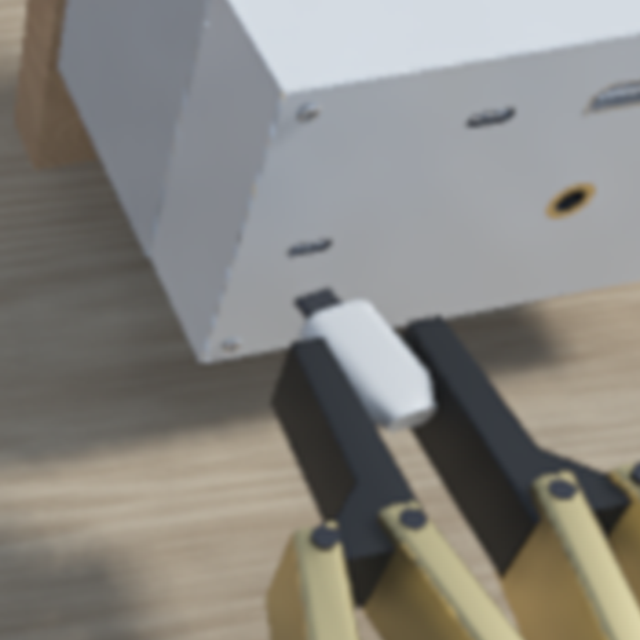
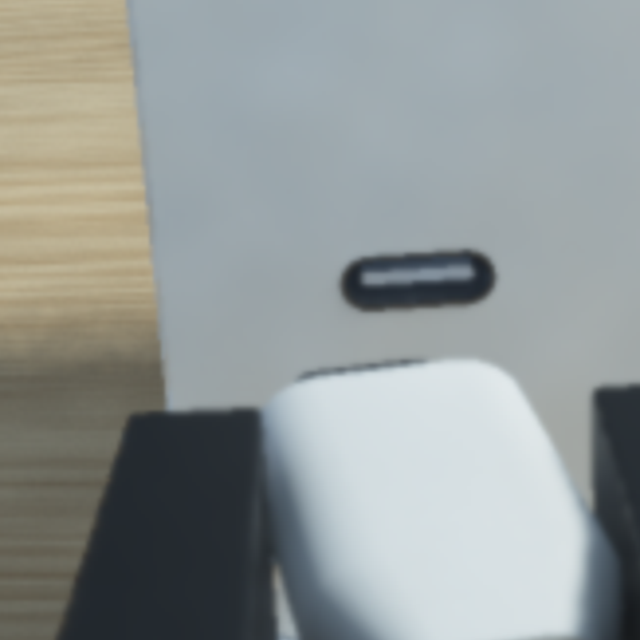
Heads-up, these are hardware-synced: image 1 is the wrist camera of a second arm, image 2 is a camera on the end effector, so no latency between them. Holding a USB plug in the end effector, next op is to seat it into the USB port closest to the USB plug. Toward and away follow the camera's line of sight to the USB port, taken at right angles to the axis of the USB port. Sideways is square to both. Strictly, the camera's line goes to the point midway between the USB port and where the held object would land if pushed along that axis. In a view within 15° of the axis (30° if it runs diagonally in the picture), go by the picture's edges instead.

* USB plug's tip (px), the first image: [311, 295]
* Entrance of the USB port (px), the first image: [309, 248]
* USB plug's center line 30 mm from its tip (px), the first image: [403, 410]
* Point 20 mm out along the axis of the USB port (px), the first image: [353, 325]
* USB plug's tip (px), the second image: [363, 383]
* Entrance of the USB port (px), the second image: [418, 280]
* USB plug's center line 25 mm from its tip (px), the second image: [461, 608]
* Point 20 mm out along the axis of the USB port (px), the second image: [438, 437]
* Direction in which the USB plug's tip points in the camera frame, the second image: [-0.15, -0.26, 0.96]
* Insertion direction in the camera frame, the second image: [0.00, -0.29, 0.96]
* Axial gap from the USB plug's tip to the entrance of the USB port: 10 mm
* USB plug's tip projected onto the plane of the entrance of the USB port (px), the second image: [359, 307]
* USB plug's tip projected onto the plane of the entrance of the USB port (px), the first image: [290, 256]
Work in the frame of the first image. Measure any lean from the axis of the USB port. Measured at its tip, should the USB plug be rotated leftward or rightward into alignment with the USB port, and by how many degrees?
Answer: Rightward, 8.2°
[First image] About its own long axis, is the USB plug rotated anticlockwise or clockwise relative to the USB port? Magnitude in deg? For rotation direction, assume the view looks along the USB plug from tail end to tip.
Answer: Clockwise, 0.6 degrees
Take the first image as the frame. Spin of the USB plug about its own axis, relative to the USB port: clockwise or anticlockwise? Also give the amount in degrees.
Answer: Clockwise, 0.6 degrees
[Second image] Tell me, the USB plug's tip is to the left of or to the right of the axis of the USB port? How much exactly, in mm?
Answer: Left, 4 mm
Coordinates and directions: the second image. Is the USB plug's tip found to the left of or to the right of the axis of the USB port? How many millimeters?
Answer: Left, 4 mm
